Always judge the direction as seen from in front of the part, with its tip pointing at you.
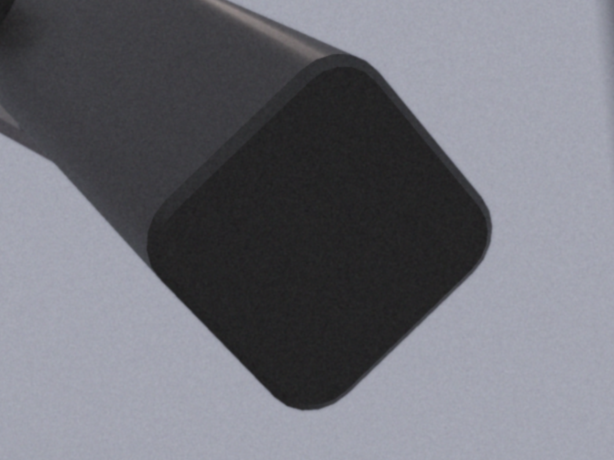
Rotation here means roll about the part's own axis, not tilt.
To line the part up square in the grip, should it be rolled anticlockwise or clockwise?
Anticlockwise
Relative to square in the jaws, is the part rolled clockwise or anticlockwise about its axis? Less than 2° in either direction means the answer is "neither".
Clockwise
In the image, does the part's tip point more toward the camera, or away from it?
Toward
